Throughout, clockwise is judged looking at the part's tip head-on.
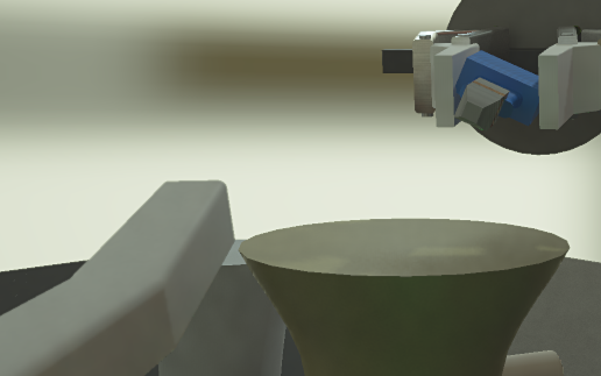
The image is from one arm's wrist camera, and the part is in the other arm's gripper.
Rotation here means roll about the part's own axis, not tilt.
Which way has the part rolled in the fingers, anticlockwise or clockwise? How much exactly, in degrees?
clockwise, 24.0 degrees
